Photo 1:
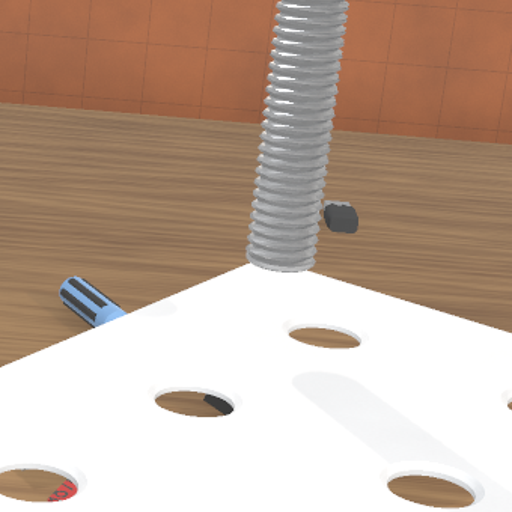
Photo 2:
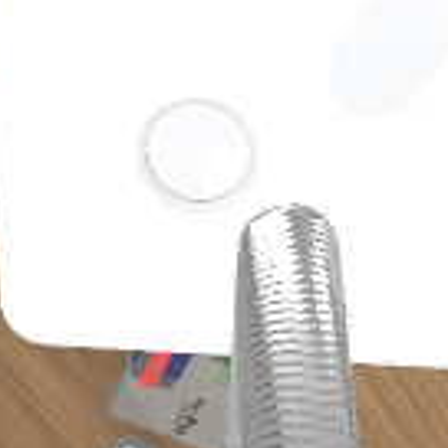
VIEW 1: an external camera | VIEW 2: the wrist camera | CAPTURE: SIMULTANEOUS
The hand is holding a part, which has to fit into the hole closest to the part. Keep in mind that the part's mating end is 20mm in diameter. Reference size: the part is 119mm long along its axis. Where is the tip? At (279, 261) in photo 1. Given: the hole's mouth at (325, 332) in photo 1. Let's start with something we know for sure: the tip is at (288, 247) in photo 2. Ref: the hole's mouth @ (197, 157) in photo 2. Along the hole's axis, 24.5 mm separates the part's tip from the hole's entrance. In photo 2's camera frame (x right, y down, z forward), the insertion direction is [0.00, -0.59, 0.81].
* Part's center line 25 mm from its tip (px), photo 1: (290, 176)
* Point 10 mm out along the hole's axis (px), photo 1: (329, 300)
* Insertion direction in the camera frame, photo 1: [-0.07, 0.94, 0.34]
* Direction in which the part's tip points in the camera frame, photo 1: [-0.07, 0.94, 0.34]
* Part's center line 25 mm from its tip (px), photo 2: (289, 309)
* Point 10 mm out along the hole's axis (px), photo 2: (194, 176)
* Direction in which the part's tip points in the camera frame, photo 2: [0.00, -0.59, 0.81]
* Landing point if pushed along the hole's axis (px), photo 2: (287, 196)
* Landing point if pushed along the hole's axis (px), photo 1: (269, 341)
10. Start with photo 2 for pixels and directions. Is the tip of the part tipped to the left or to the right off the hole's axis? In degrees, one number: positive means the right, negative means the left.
0
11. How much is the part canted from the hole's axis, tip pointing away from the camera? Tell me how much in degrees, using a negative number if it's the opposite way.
0
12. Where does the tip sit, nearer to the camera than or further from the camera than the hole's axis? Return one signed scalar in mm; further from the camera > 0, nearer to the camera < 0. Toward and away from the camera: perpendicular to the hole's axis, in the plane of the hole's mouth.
+7
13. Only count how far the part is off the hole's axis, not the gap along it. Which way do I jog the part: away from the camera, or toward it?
toward
